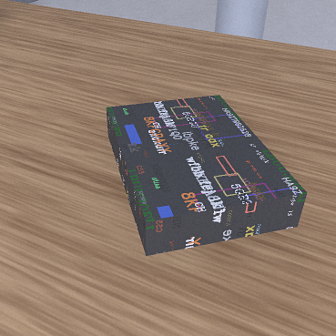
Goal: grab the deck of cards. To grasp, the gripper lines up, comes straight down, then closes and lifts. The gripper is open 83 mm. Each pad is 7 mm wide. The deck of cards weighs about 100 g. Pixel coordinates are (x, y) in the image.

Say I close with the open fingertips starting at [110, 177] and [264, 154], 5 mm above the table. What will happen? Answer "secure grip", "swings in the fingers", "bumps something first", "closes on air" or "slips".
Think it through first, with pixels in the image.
Way in: clear.
The fingers overlap it by 14 mm from their tips.
Width at the pads: 68 mm
Once gripped, the pads press on it head-on.
Weight: about 100 g
Center of mass: [189, 159], 2 mm horizontally from the middle of where it's gripped
The pads can hold that.
Answer: secure grip
